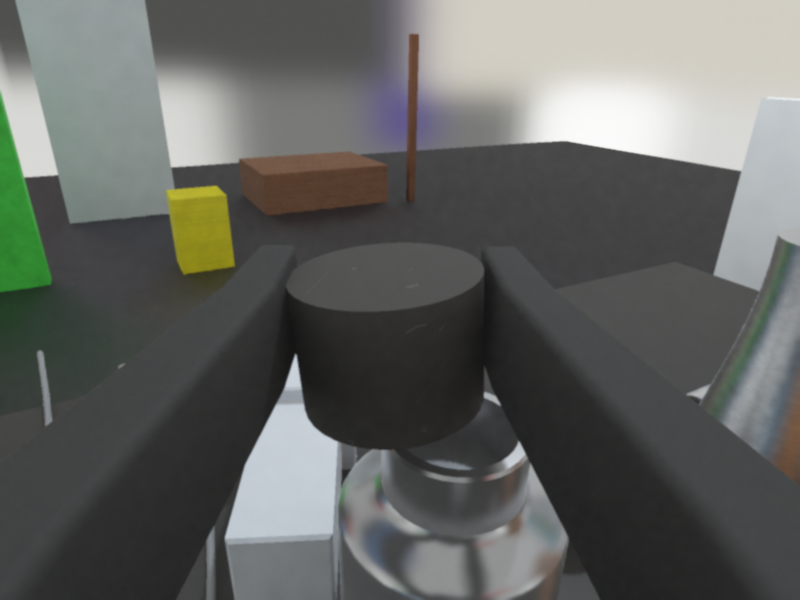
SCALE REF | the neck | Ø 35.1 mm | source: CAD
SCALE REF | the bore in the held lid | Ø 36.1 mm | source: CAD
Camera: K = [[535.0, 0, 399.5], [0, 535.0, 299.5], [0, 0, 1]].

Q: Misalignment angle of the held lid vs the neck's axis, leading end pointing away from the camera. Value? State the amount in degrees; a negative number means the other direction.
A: -1
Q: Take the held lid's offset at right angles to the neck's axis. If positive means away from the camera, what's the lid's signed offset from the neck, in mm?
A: -1 mm
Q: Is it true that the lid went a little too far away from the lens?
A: No
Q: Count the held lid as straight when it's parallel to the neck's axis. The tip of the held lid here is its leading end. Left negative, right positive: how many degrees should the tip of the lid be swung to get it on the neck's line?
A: -4°
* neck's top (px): (456, 426)
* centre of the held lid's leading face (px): (394, 393)
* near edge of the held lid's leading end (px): (385, 450)
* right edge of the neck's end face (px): (529, 430)
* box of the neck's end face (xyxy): [384, 386, 530, 477]
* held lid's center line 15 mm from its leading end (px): (389, 333)
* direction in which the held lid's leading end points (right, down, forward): [0.06, 0.92, 0.39]
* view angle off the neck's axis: 53 degrees
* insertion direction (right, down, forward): [-0.01, 0.91, 0.41]
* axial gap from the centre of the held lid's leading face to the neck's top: 9 mm
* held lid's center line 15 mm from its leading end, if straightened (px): (394, 334)
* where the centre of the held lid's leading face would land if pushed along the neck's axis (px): (393, 425)
